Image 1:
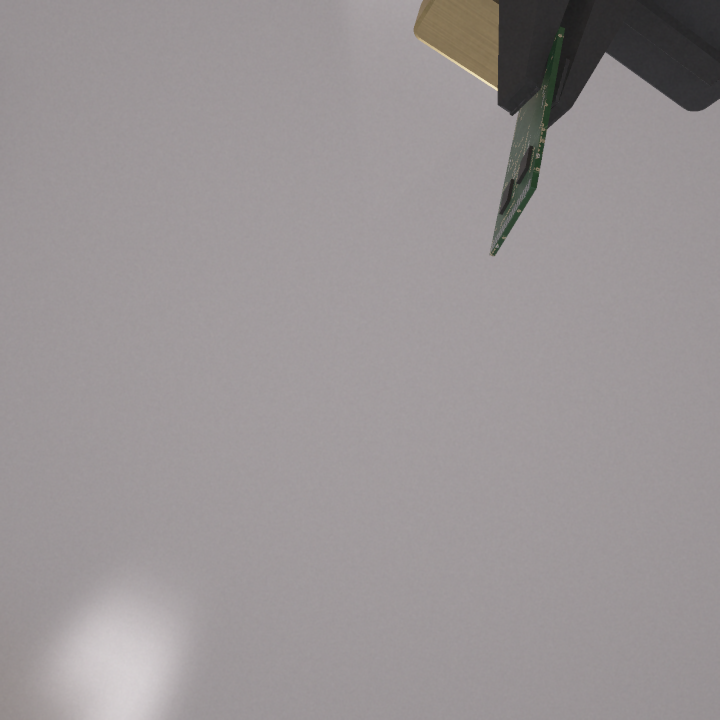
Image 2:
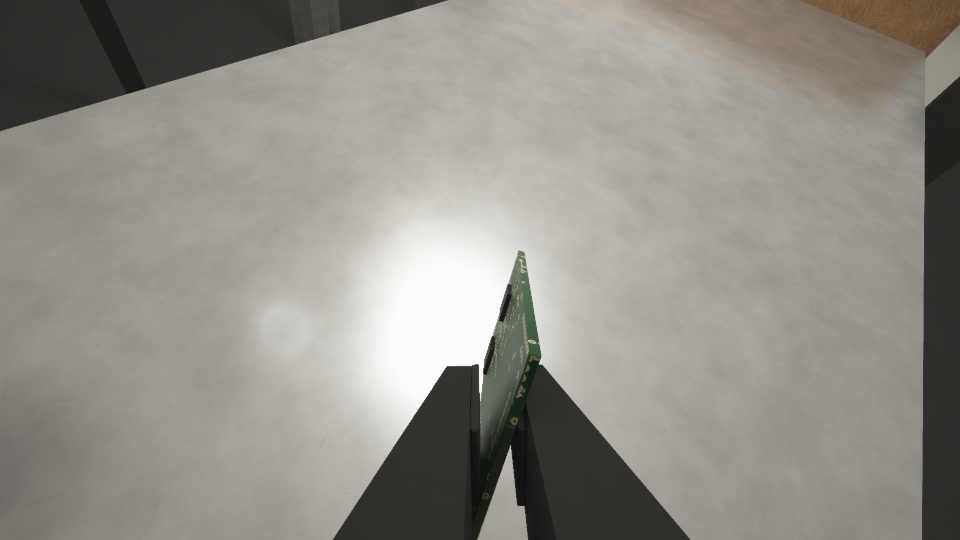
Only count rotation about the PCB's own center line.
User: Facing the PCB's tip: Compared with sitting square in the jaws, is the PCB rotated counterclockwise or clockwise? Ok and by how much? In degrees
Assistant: 16° counterclockwise
